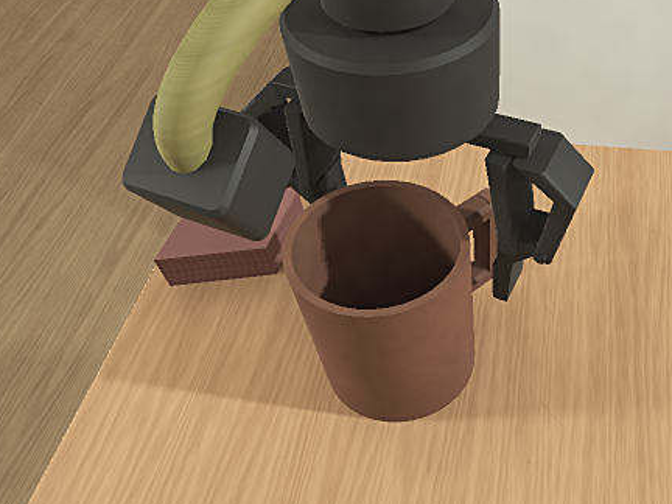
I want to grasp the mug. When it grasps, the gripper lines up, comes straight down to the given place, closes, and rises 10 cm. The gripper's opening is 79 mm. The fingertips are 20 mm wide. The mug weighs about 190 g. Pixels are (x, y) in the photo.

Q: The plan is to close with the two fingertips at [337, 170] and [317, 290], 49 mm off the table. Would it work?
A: No.
